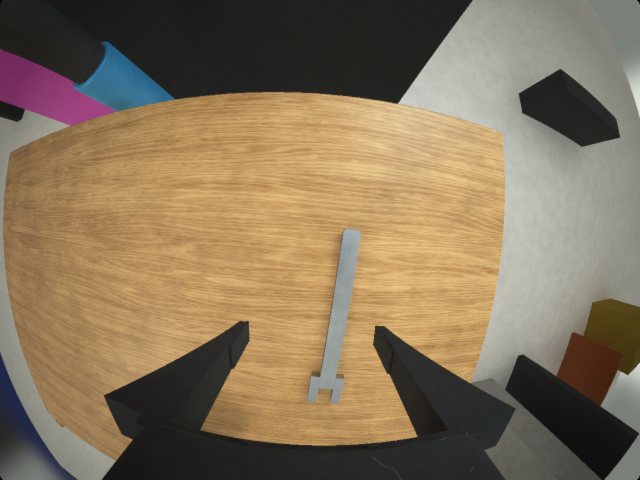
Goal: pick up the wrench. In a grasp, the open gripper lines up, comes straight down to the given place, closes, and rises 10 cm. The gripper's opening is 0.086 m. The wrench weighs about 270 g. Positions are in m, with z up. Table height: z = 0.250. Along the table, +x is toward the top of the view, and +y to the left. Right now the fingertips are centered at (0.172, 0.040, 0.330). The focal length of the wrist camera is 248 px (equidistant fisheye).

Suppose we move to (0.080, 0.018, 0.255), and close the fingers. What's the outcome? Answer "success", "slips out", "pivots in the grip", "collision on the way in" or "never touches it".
success
